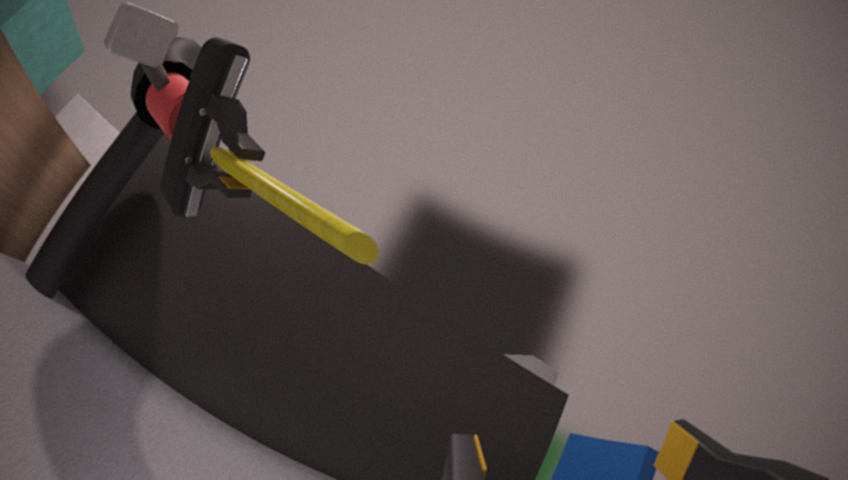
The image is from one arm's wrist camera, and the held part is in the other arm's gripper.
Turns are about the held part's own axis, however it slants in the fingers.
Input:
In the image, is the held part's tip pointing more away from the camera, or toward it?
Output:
toward

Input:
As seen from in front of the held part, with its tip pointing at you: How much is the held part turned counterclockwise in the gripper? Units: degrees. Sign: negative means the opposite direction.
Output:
-25

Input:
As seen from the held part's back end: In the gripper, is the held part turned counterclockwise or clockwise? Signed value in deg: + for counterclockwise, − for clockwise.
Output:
25
